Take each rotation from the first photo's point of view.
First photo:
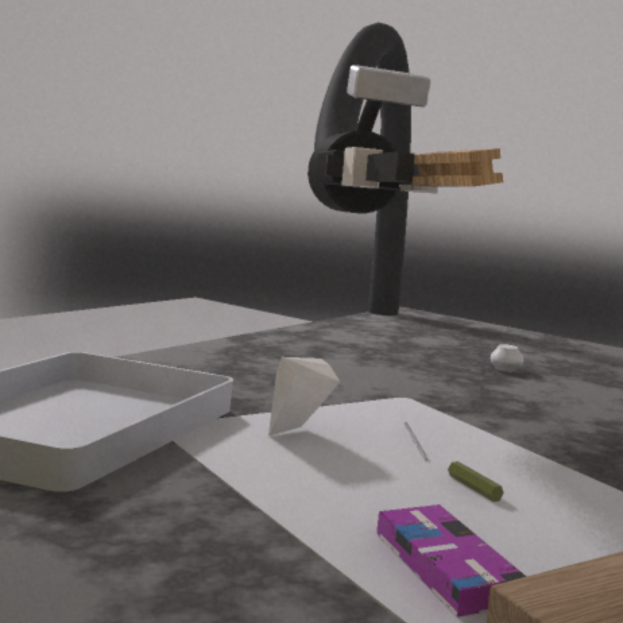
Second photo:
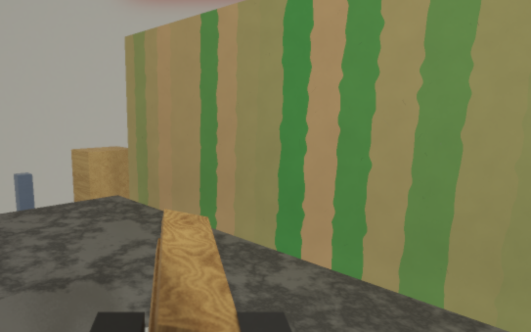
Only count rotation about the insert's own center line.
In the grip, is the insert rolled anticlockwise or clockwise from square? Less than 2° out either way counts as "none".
anticlockwise
